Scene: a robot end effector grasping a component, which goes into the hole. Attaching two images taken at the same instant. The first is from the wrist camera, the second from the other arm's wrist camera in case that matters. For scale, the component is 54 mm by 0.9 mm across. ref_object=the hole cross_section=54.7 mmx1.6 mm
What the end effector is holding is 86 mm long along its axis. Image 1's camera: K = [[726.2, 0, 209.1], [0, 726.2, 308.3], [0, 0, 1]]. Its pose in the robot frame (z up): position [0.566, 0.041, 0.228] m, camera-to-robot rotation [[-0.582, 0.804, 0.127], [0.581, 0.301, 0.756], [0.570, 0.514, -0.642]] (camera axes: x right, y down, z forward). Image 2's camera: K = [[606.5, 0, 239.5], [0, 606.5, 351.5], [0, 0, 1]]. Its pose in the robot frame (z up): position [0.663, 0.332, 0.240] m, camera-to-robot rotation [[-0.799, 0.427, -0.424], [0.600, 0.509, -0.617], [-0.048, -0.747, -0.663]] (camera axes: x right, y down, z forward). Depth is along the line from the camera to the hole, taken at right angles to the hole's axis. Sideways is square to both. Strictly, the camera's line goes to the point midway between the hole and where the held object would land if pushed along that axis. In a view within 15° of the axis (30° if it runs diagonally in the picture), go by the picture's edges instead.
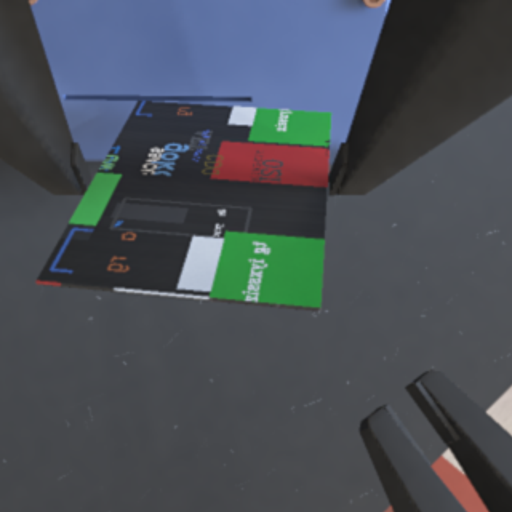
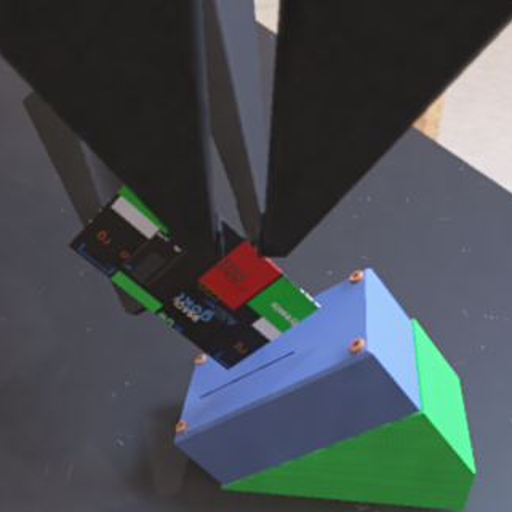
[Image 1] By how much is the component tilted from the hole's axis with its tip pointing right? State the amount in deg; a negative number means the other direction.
7.1

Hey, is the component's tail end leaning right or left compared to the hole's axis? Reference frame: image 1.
left

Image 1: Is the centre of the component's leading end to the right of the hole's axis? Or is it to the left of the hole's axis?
right

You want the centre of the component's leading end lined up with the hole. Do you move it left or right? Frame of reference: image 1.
left
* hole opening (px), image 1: [157, 98]
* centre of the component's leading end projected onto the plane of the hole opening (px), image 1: [233, 94]
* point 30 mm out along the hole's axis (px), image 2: [200, 332]
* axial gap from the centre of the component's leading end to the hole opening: 0.9 cm
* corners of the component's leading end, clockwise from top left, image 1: [143, 100], [326, 111], [326, 114], [143, 103]
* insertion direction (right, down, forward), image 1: [0.03, -0.62, 0.78]
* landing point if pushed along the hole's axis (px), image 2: [284, 354]
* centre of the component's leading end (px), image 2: [271, 340]
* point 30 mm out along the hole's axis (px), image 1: [147, 144]
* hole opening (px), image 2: [244, 376]
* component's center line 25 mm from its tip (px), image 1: [220, 148]

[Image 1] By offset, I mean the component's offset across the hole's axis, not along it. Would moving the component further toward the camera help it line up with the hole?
No

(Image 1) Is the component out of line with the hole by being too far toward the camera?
Yes
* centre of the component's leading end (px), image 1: [233, 107]

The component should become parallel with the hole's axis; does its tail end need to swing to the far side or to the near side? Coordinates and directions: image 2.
near side

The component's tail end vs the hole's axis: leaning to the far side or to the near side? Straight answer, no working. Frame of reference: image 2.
far side

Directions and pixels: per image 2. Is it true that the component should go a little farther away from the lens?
Yes

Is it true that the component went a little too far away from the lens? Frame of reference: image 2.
No
